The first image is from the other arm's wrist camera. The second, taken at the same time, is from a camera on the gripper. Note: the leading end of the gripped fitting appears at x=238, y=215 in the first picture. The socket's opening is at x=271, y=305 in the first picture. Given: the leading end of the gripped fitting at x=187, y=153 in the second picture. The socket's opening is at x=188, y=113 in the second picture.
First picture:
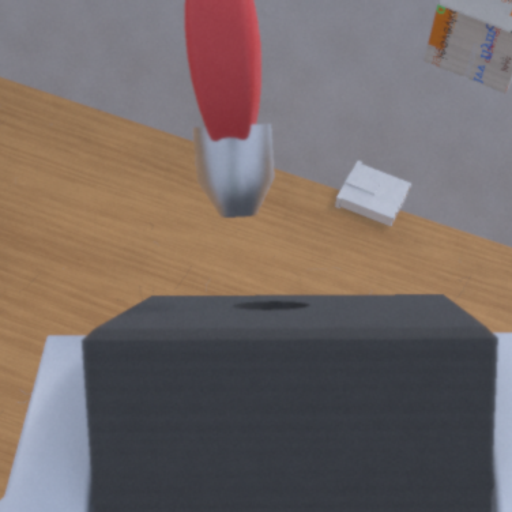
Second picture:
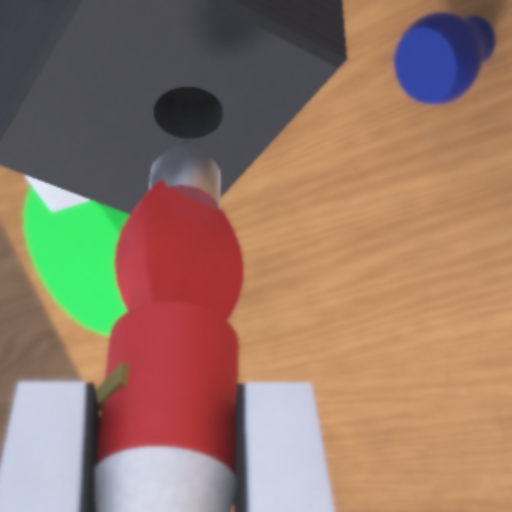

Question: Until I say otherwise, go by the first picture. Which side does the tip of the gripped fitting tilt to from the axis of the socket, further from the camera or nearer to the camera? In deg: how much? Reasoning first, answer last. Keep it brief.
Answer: If it were straight, the gripped fitting would be seen about 89° from end-on
It's seen about 85° from end-on
Its tail end leans 89 - 85 = 4° nearer to the camera, so its tip points further from the camera
So: 4° further
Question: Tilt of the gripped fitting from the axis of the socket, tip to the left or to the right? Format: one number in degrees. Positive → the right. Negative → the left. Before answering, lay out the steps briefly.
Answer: Tip at x=238, y=215
20 mm back along its center line: x=223, y=21
If it were straight, that would be at x=233, y=23
The difference has a component of 9.4 px to the left
At about 9.5 px/mm, that's 9.4 / 9.5 = 1.0 mm
Its tail end leans asin(1.0 / 20) = 3° that way, so its tip points to the right
So: 3
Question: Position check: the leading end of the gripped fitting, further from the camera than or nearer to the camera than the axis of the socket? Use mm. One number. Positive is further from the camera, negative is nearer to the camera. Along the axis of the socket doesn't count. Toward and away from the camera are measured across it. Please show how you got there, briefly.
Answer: The first picture: tip at x=238, y=215, socket at x=271, y=305
The second picture: tip at x=187, y=153, socket at x=188, y=113
Let g be the gap along the axis, d the offset away from the first picture's camera, and s the offset to the right in the first picture
s ≈ -3.5 mm
In the first picture it looks 10.0 mm out along the axis: 0.99 g + 0.11 d = 10.0
In the second picture it looks -0.1 mm across the axis (right is positive): 0.9 d - 0.43 s = -0.1
Solving: g = 10.3 mm, d = -1.8 mm
So: -1.8
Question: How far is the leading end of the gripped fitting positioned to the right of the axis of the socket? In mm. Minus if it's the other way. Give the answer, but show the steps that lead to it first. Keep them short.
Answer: Tip at x=238, y=215, socket at x=271, y=305
Gap along the axis ≈ 10.3 mm
Pushed straight in, it lands at x=241, y=307
Its miss has a component of 30.0 px to the left
Scale that way ≈ 8.65 px/mm
Offset = 30.0 / 8.65 = 3.5 mm
So: -3.5
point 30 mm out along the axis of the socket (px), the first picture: x=265, y=30
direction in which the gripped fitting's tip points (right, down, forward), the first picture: [0.05, 0.95, 0.31]
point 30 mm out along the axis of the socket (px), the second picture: x=187, y=307
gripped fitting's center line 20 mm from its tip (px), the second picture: x=178, y=281
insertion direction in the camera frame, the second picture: [-0.02, -0.91, 0.42]
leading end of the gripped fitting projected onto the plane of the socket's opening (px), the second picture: x=187, y=90
